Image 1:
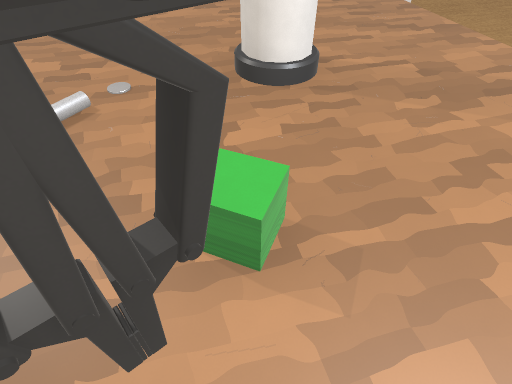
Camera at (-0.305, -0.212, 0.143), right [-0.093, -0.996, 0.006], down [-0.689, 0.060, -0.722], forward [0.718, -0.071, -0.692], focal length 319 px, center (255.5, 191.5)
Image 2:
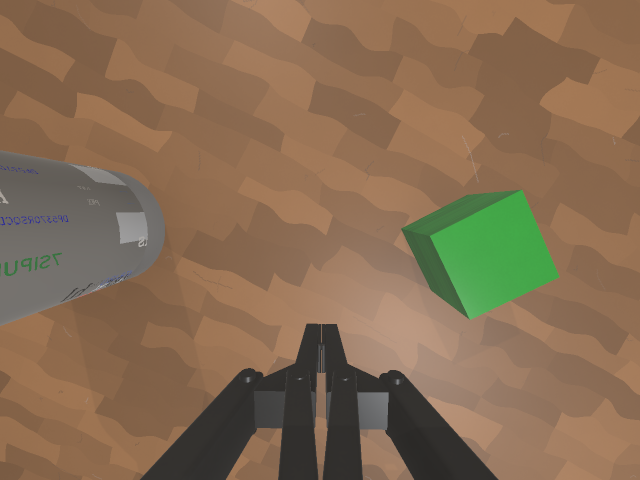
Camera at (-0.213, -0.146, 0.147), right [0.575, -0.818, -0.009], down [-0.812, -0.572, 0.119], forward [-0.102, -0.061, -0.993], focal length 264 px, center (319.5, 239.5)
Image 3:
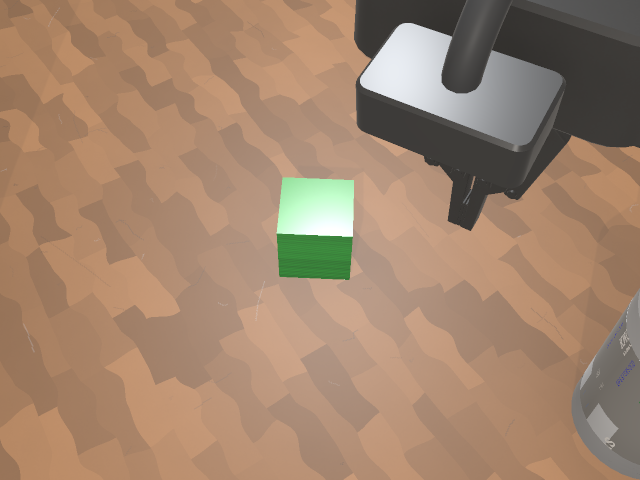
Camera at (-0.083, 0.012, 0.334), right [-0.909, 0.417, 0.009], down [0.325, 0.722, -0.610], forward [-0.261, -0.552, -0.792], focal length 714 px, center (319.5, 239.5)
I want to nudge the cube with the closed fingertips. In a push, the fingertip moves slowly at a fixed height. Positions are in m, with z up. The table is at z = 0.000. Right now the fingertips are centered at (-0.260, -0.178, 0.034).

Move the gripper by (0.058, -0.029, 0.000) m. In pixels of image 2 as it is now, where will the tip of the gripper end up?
(453, 269)

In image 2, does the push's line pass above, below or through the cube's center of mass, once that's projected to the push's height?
Through it

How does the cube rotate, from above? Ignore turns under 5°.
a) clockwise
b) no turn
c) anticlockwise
b

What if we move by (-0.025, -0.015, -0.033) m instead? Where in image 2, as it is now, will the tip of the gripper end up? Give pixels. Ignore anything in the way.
(318, 355)

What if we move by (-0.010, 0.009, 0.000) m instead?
(292, 340)

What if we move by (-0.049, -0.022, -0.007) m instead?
(301, 429)
